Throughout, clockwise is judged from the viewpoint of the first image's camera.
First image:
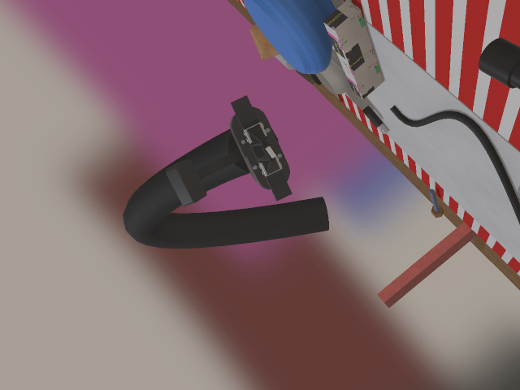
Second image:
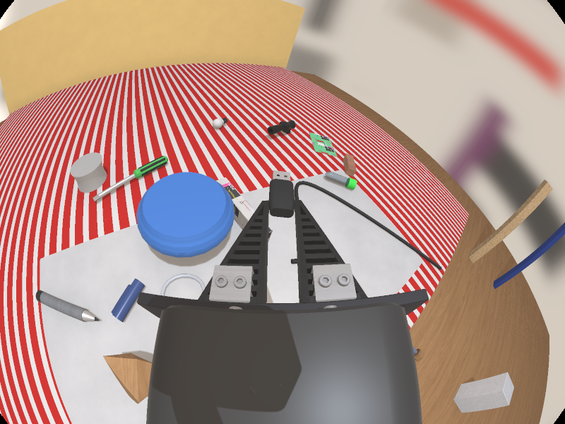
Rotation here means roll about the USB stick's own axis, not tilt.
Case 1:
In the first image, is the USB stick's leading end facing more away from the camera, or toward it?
Toward
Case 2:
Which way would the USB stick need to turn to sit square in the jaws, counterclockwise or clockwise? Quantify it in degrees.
10° clockwise
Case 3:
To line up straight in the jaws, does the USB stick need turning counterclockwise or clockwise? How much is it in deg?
10° clockwise
